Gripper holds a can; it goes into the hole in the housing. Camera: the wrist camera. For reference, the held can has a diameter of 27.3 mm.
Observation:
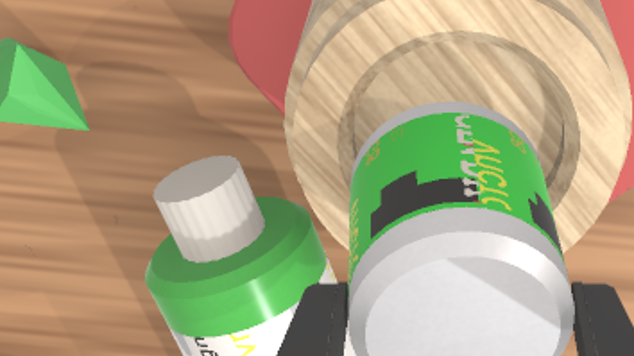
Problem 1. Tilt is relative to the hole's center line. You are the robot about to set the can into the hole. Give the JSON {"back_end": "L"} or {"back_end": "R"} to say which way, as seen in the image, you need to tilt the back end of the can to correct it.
{"back_end": "L"}

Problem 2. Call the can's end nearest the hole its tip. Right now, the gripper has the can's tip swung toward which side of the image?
Left

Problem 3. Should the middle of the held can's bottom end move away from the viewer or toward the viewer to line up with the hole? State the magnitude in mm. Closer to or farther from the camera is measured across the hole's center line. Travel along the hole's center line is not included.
4 mm toward

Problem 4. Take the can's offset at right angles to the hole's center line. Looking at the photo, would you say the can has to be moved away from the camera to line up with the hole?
No

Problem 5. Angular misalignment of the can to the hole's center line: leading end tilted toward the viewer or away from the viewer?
Toward
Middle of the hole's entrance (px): [458, 149]
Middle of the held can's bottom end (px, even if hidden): [445, 180]
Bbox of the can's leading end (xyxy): [364, 107, 526, 246]
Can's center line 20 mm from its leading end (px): [455, 263]
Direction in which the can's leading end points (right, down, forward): [-0.06, -0.65, 0.76]
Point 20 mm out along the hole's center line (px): [460, 218]
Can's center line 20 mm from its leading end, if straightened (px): [446, 252]
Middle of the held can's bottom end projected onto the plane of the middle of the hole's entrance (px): [445, 176]
